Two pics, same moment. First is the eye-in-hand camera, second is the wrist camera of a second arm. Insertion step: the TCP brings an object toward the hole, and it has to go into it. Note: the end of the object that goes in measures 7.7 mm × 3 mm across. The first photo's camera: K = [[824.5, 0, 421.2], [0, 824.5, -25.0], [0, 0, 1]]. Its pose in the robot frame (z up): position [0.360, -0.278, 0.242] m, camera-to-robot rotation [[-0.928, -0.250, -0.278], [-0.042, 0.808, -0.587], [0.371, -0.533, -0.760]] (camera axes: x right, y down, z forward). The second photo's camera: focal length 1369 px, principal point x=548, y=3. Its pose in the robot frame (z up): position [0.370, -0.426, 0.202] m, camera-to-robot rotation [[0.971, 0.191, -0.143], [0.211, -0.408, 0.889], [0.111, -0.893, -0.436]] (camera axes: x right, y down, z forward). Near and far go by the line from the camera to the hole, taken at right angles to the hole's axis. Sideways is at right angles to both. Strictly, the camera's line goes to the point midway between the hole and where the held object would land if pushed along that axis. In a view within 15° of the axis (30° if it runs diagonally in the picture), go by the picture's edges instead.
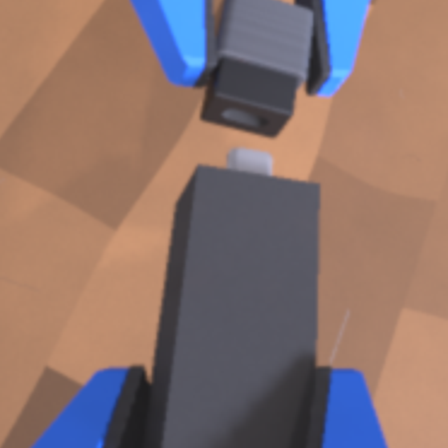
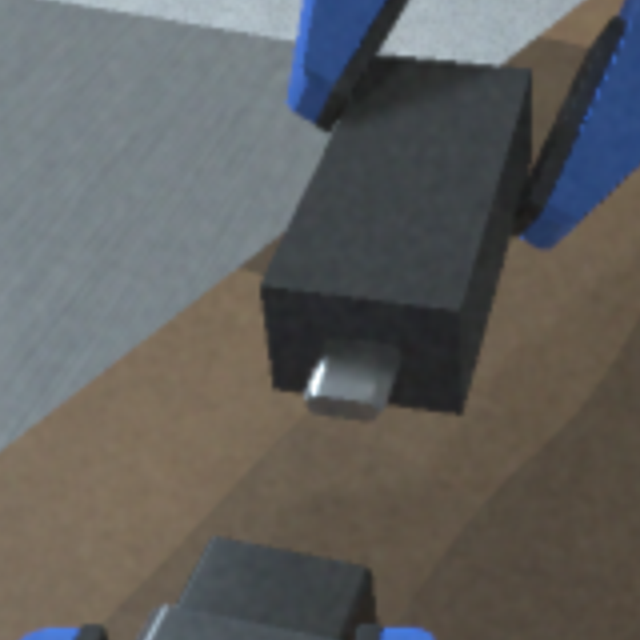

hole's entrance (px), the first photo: x=245, y=118
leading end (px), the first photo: x=250, y=153
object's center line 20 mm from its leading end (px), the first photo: x=240, y=273
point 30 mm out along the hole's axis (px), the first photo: x=218, y=280
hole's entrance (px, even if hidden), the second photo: x=296, y=586
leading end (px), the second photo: x=341, y=408
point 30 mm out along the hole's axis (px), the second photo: x=401, y=348
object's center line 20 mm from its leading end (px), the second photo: x=395, y=262
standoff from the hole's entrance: 12 mm
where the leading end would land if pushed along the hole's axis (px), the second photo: x=292, y=514
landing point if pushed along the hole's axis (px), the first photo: x=260, y=91

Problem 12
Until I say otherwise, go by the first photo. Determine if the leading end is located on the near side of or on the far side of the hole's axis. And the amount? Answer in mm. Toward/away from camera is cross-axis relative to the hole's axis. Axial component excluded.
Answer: near side, 10 mm

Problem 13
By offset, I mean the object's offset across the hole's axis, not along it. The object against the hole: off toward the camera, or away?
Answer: toward the camera

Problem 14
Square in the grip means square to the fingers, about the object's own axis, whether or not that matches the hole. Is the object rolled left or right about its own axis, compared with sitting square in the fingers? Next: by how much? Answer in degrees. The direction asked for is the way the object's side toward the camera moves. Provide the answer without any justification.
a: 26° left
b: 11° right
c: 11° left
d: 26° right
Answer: d

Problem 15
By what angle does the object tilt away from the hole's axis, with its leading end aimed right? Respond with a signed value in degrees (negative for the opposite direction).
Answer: -4

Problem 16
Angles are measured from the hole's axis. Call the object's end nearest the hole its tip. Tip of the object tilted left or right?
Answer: Left

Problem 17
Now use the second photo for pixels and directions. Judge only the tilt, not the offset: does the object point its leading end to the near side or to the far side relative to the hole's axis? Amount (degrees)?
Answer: 0°
